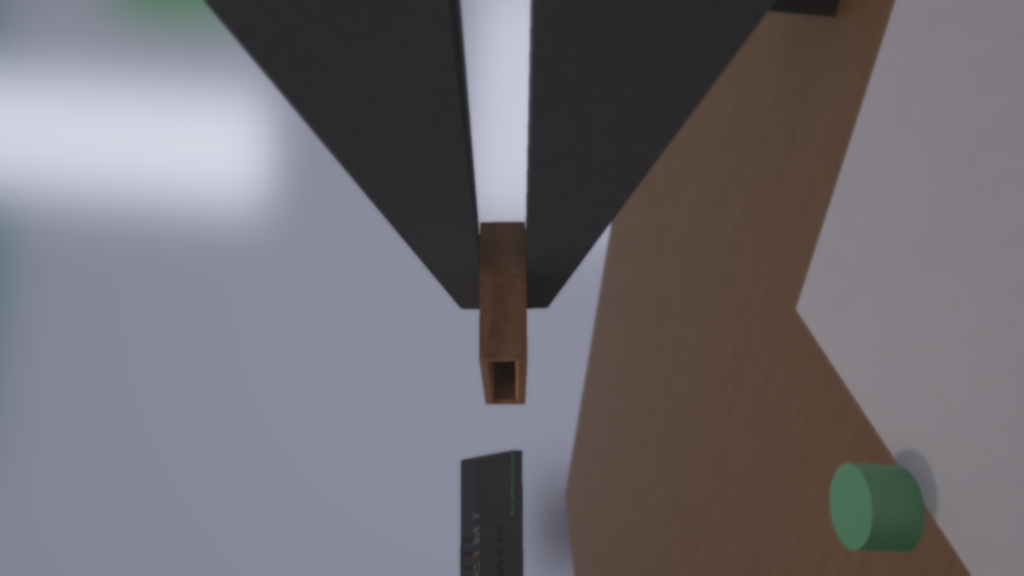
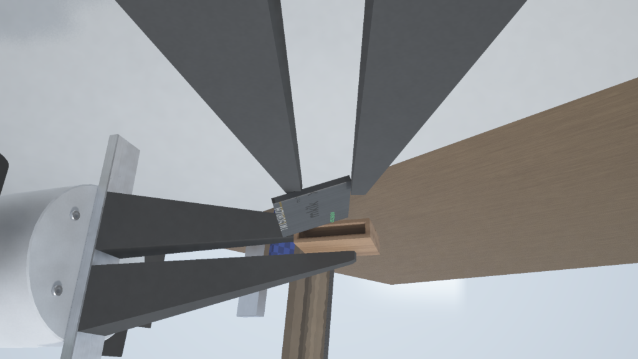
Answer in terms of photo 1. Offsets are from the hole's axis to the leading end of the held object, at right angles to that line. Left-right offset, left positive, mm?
2 mm
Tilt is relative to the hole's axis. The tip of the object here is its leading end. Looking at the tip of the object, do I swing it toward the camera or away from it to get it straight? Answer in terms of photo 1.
Away
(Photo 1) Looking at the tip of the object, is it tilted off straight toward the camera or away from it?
Toward
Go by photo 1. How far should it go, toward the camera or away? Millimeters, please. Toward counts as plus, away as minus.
-3 mm
